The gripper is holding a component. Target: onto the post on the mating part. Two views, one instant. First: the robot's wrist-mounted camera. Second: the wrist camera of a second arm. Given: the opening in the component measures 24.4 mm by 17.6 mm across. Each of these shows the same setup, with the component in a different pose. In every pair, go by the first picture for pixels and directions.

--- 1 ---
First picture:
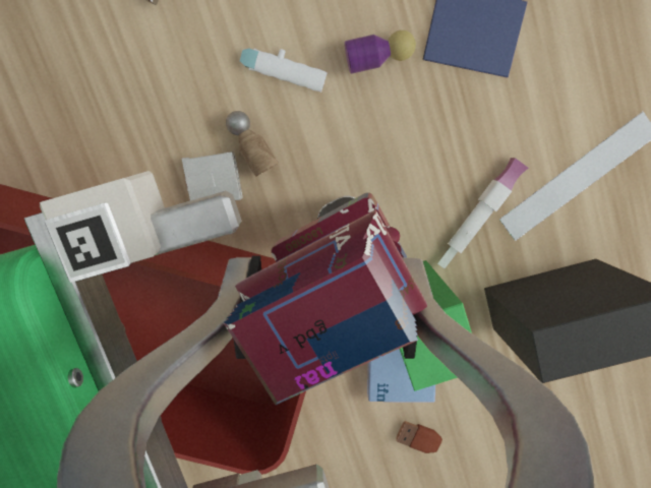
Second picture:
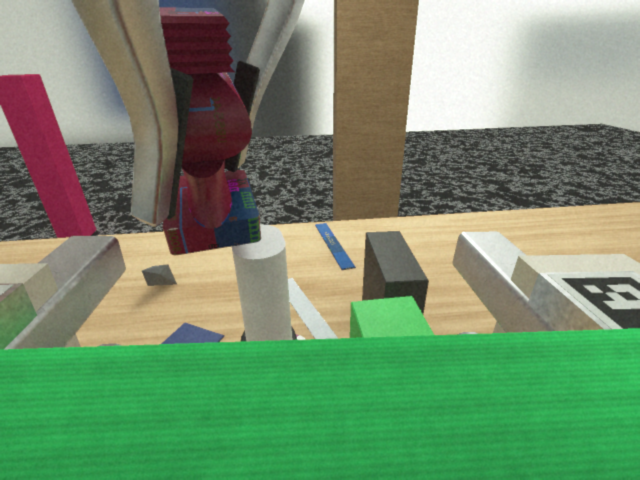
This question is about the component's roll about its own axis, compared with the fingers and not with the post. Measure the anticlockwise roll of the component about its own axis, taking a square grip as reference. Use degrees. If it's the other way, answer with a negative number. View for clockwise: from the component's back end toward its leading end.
30
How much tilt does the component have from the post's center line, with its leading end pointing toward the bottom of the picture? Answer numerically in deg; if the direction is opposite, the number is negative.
-4
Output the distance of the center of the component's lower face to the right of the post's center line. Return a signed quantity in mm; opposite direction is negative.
-4.4
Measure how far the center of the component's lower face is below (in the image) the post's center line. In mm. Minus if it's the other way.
-11.8
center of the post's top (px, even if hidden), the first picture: (355, 284)

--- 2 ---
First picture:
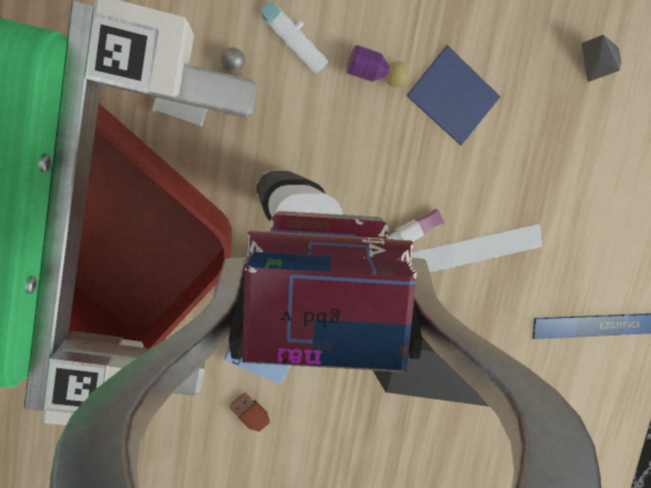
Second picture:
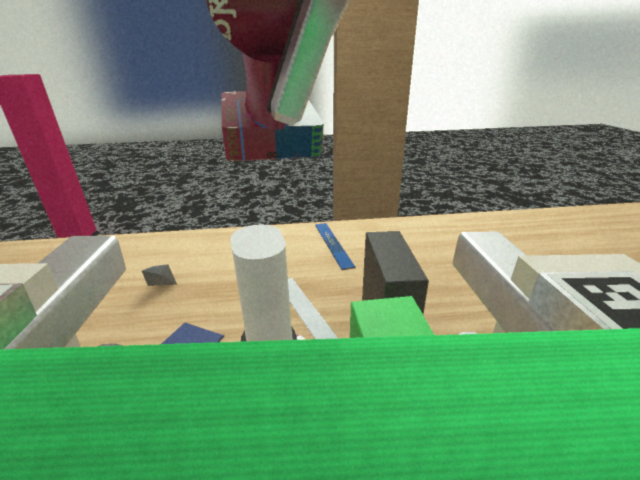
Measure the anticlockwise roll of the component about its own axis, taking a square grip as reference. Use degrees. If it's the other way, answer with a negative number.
-4
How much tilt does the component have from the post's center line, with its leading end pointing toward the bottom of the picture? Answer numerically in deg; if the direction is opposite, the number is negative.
-1
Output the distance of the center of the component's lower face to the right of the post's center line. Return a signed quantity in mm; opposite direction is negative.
0.8
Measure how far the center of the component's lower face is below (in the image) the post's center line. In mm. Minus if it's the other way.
6.8
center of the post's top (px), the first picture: (309, 218)
